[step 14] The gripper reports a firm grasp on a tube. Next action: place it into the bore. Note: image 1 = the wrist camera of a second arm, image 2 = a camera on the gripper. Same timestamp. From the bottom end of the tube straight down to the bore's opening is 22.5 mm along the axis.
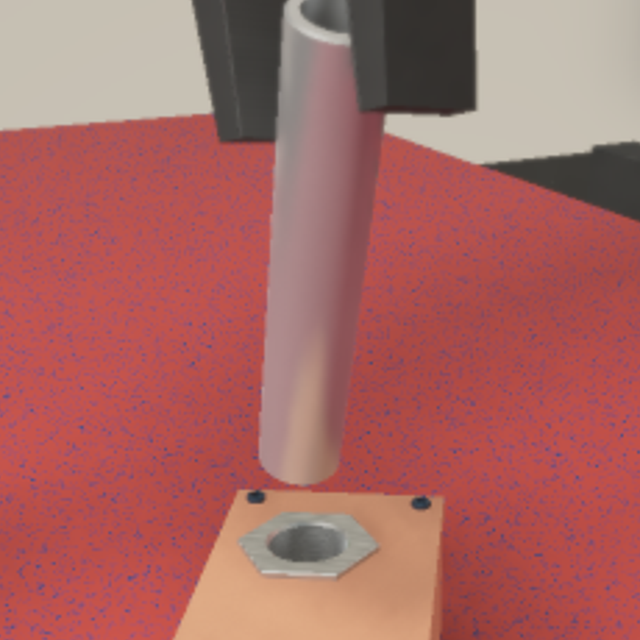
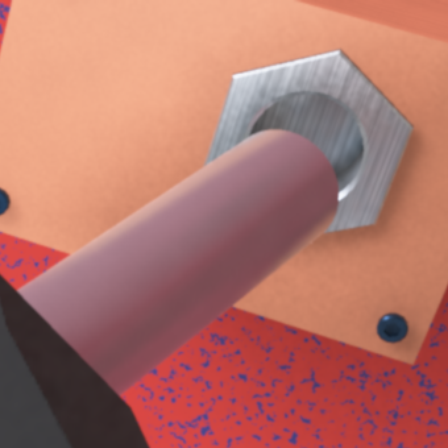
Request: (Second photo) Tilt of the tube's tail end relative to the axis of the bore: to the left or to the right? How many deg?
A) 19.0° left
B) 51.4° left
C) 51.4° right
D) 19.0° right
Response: A
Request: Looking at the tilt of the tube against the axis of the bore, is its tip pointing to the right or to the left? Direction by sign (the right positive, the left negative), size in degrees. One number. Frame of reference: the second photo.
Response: 19.0
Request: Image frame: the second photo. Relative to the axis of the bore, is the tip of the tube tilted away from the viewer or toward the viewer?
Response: toward
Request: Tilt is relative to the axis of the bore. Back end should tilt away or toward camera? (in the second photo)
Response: toward
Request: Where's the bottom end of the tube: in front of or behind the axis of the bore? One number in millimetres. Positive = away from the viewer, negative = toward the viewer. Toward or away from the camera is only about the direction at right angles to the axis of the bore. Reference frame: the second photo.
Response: -0.9
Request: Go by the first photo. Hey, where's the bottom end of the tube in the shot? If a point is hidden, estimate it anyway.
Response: (299, 455)
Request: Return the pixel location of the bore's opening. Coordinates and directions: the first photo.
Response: (308, 541)
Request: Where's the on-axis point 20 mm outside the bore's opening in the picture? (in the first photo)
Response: (304, 463)
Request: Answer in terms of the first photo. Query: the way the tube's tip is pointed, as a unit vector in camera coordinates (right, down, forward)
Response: [-0.14, 0.61, 0.78]
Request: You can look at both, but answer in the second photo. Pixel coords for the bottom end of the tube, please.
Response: (281, 188)
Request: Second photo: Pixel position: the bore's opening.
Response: (304, 151)
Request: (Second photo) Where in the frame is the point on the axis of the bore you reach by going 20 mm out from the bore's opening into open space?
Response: (290, 190)
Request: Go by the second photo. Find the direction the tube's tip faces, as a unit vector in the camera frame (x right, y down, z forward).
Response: [0.64, -0.43, 0.64]
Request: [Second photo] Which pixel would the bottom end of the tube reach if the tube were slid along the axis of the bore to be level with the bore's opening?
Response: (297, 144)
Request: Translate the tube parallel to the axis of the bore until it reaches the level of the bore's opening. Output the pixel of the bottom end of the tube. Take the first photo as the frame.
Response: (303, 543)
